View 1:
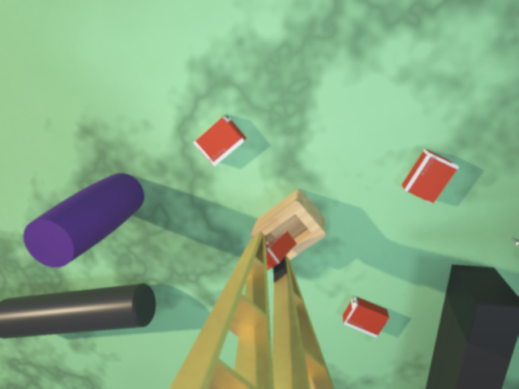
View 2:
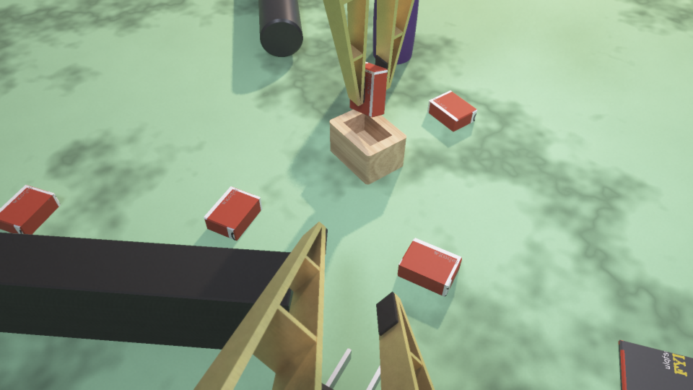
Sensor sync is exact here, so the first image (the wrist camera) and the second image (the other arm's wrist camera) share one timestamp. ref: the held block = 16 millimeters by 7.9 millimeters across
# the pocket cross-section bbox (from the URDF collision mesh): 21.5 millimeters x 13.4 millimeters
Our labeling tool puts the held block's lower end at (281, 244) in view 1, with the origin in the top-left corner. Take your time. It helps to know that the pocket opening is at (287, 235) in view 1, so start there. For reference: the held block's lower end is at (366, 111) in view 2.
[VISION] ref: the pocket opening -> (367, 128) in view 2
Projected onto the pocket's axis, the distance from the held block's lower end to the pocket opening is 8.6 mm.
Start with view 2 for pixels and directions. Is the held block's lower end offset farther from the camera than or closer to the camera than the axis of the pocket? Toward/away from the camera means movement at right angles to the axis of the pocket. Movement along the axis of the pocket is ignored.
Farther
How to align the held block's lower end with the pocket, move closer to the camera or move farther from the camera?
Closer
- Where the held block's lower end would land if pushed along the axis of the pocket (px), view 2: (366, 125)
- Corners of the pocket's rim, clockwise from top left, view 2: (343, 122), (364, 112), (392, 135), (370, 146)
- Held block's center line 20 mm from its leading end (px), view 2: (369, 69)
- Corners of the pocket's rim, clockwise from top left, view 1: (262, 237), (295, 213), (312, 233), (279, 255)
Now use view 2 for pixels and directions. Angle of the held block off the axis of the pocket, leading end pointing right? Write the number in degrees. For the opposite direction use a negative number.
-1
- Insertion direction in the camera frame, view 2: [-0.01, 0.68, 0.73]
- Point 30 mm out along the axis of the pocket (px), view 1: (281, 265)
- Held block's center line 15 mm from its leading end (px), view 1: (267, 257)
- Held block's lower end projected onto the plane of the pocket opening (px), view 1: (282, 236)
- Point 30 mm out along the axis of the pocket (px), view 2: (369, 76)
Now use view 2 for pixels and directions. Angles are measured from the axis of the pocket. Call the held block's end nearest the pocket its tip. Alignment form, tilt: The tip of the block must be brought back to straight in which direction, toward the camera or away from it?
The tip must be brought back 19° away from the camera.
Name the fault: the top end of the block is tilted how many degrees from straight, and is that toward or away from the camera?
19 degrees away from the camera
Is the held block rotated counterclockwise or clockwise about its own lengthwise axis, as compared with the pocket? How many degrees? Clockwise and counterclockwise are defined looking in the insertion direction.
Counterclockwise, 2°
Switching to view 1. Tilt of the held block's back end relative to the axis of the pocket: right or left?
Left
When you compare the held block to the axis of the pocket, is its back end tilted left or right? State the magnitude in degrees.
Left, 19°
